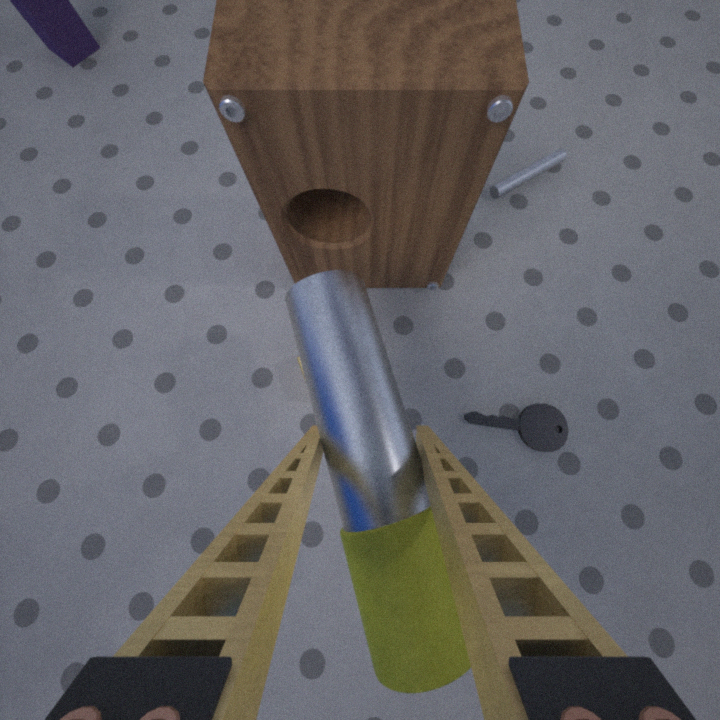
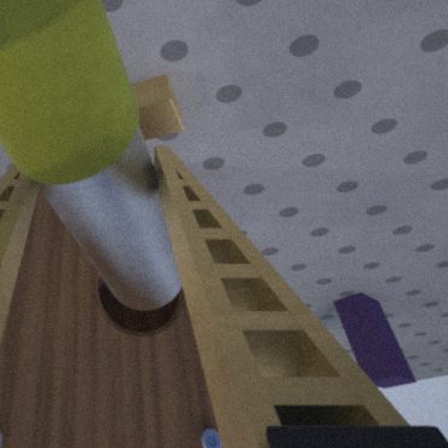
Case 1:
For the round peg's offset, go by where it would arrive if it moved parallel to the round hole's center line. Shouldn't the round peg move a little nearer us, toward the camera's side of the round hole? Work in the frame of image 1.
No
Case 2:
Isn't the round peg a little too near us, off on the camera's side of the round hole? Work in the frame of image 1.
Yes
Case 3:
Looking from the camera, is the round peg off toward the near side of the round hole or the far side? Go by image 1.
Near side
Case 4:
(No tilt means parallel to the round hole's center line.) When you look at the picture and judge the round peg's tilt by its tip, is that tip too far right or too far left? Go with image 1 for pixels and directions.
The tip is too far left.
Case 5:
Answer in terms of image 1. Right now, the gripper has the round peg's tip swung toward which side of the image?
Left
